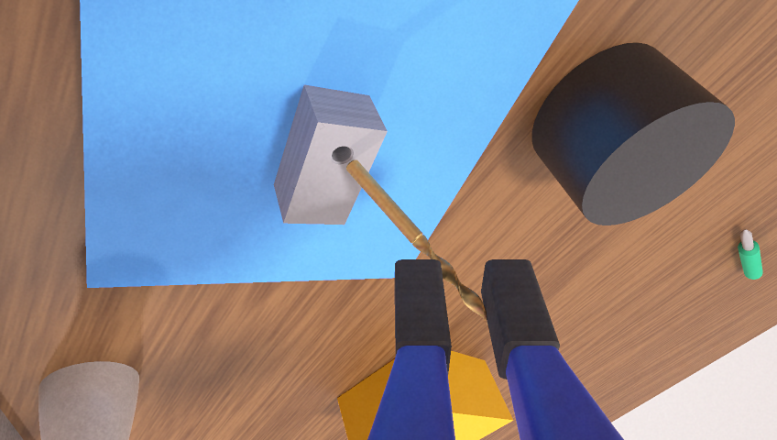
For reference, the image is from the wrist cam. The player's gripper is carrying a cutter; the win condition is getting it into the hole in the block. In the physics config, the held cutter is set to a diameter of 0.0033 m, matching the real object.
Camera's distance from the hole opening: 11.2 cm
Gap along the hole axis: 1.8 mm
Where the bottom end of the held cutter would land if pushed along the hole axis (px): (348, 158)
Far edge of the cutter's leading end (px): (351, 167)
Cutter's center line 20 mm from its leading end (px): (409, 230)
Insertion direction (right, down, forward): [-0.31, -0.73, 0.61]
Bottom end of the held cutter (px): (351, 164)
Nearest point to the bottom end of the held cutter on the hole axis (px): (344, 160)
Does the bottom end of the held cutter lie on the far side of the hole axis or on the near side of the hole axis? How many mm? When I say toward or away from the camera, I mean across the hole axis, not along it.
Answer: Far side, 1.8 mm
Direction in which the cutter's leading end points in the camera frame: [-0.65, -0.73, 0.21]
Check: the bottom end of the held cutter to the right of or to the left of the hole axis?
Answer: Right
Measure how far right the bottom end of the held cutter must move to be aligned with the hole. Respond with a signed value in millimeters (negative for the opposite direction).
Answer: -1.1
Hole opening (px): (342, 155)
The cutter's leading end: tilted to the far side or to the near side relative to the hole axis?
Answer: Near side
